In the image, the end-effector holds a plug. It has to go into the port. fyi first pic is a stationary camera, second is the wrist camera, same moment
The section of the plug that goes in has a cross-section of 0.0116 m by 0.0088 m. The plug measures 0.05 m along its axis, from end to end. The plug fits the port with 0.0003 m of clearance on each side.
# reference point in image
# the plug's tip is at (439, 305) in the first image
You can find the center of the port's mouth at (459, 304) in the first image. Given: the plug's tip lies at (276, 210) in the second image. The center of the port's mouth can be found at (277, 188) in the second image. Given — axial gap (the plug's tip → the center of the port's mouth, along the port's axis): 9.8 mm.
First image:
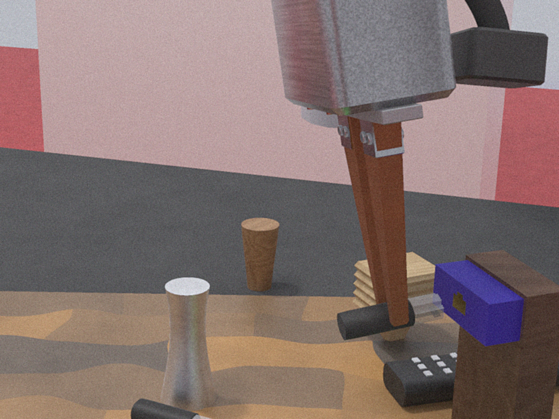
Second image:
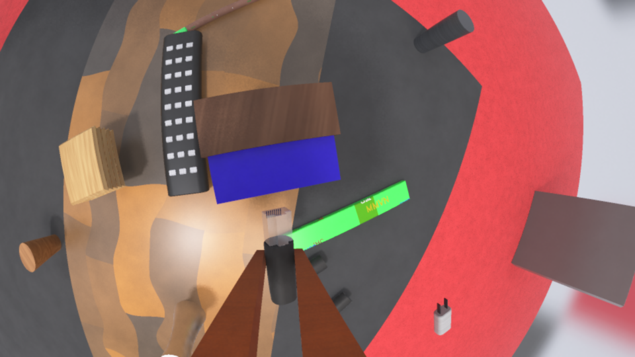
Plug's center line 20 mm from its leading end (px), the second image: (279, 250)
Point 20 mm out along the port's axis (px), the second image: (285, 231)
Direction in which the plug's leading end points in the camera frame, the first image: [0.96, -0.18, 0.20]
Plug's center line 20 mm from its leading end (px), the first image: (400, 313)
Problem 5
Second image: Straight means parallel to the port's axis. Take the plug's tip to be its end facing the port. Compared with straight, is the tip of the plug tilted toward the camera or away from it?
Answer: The tip is tilted 7° toward the camera.
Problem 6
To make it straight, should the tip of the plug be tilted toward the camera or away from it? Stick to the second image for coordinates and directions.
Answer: The tip should be tilted 7° away from the camera.
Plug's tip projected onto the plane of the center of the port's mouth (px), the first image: (456, 302)
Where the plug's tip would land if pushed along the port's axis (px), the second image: (272, 189)
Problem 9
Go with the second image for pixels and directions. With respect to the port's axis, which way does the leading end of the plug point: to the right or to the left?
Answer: Right
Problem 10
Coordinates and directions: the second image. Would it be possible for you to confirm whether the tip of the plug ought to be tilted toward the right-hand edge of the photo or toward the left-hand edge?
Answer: It ought to be tilted toward the left-hand edge.
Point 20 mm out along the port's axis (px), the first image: (422, 309)
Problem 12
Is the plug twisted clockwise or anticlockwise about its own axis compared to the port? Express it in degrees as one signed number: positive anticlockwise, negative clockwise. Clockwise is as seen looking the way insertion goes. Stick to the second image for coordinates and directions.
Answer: -16
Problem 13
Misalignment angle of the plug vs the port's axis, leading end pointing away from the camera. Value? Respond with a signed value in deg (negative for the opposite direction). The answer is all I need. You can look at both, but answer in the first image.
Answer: -9
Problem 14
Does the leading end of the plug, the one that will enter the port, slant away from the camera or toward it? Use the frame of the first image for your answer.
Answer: toward
